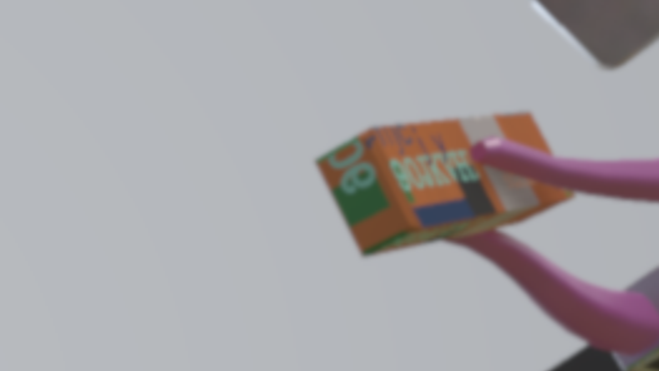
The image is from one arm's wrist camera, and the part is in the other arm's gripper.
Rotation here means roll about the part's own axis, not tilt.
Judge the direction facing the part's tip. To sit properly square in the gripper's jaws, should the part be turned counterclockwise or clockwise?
Counterclockwise
